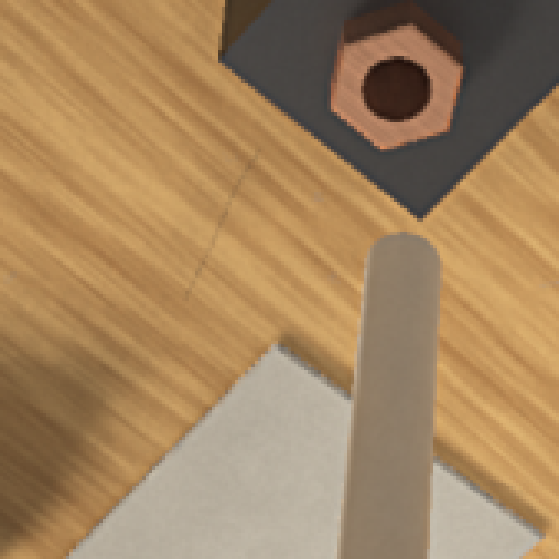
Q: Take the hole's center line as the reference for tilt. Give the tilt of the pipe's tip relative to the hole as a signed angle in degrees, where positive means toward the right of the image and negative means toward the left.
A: +3°
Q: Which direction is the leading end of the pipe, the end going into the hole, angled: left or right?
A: right
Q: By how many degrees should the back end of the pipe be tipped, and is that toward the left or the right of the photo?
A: 3°, toward the right.
